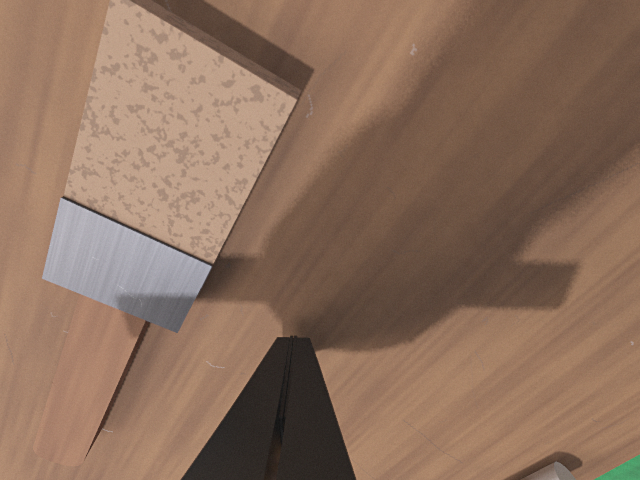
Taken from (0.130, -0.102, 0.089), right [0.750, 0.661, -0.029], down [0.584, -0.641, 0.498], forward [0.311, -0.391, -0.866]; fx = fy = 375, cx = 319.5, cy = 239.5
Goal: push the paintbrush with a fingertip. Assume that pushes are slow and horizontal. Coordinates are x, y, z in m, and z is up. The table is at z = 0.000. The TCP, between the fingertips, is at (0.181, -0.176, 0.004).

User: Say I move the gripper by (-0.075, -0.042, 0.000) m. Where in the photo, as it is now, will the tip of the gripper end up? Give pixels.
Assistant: (10, 298)

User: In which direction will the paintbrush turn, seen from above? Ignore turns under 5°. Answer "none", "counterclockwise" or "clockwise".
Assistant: clockwise

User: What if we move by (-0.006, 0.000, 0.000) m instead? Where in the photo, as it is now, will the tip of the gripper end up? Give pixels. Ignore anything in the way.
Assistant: (278, 340)
